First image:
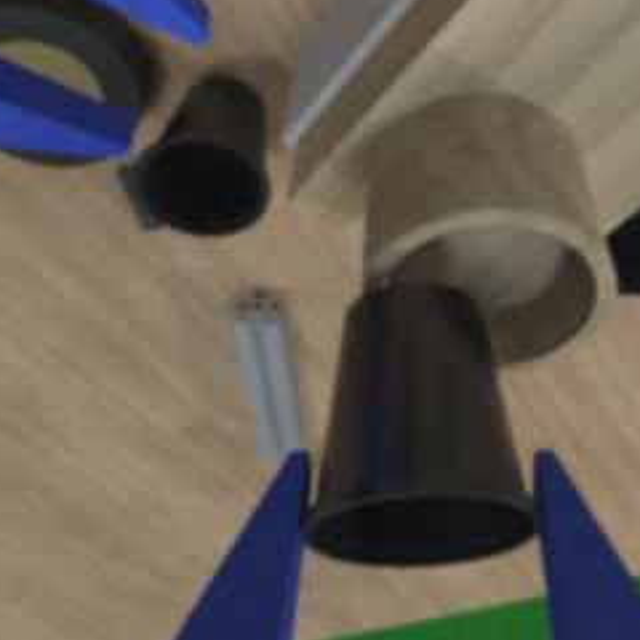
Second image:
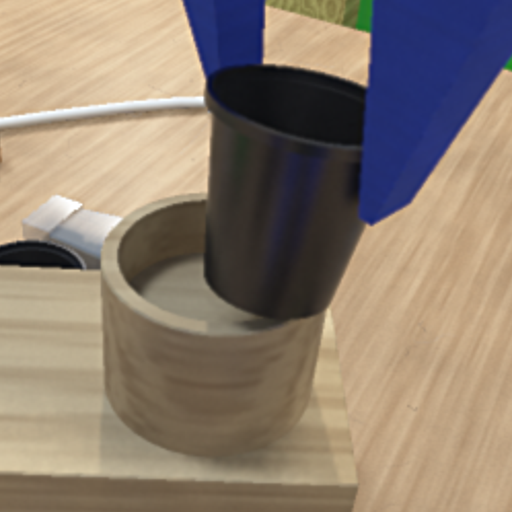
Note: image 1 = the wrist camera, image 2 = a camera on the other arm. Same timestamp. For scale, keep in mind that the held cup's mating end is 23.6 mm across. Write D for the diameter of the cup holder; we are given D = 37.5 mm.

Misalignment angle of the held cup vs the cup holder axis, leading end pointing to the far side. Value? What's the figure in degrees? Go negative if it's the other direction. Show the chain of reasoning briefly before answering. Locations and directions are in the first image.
Leading end at (413, 319)
30 mm back along its center line: (421, 506)
If it were straight, that would be at (416, 492)
The difference has a component of 17.0 px to the far side
At about 3.56 px/mm, that's 17.0 / 3.56 = 4.8 mm
Its back end leans asin(4.8 / 30) = 9° that way, so its leading end points to the near side
Final answer: -9
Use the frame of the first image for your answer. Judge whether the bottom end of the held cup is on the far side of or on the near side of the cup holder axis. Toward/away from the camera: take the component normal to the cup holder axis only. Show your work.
The first image: leading end at (413, 319), cup holder at (488, 302)
The second image: leading end at (268, 280), cup holder at (217, 255)
Let g be the gap along the axis, d the offset away from the first image's camera, and s the offset to the right in the first image
s ≈ -12.9 mm
In the first image it looks 1.5 mm out along the axis: 0.77 g + 0.63 d + 0.04 s = 1.5
In the second image it looks 9.3 mm across the axis (right is positive): 0.73 d - 0.68 s = 9.3
Solving: g = 2.0 mm, d = 0.7 mm
Final answer: far side
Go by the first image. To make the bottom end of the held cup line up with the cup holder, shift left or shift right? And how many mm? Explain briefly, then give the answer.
Leading end at (413, 319), cup holder at (488, 302)
Gap along the axis ≈ 2.0 mm
Pushed straight in, it lands at (413, 309)
Its miss has a component of 75.1 px left
Scale that way ≈ 5.83 px/mm
Offset = 75.1 / 5.83 = 12.9 mm
Final answer: right, 12.9 mm
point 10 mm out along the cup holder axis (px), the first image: (493, 351)
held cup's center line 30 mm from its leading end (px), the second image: (306, 124)
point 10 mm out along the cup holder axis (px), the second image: (221, 211)
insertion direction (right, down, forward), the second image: [-0.08, 0.79, 0.61]
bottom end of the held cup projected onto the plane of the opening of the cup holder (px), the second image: (267, 289)
